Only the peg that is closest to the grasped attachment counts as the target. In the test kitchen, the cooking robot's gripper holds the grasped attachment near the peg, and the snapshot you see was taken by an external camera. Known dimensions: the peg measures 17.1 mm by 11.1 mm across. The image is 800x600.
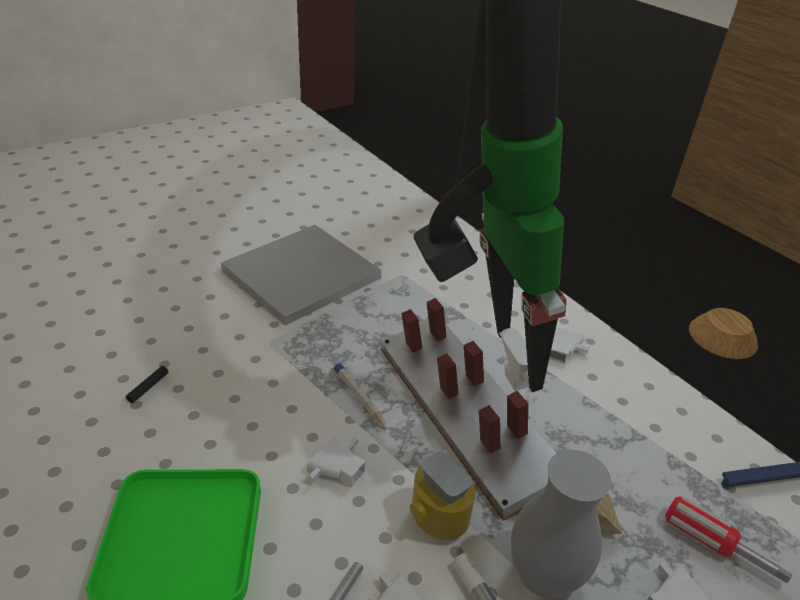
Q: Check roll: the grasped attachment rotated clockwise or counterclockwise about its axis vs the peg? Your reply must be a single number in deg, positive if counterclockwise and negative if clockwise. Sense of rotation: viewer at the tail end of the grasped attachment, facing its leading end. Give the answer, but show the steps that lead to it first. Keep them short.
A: Across its leading end, its midline runs from (509, 382) to (526, 377)
Matched to the peg, that would run from (510, 384) to (525, 376)
So it's rolled about 11° clockwise
Answer: -11
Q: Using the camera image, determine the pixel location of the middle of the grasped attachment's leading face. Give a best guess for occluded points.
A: (517, 380)
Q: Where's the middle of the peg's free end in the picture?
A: (517, 399)
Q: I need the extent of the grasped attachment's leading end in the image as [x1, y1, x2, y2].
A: [504, 369, 531, 391]
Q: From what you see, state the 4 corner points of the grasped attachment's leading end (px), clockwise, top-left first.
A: (504, 374), (521, 369), (531, 386), (514, 391)
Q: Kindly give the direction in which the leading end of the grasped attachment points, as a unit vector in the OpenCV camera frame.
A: [0.12, 0.76, 0.64]
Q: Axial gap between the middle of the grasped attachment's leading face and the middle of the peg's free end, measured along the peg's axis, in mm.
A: 29.2 mm
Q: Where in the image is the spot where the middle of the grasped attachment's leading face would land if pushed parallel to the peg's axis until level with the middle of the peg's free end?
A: (517, 402)
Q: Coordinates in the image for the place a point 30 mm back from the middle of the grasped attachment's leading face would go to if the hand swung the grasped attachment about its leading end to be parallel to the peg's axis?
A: (518, 356)
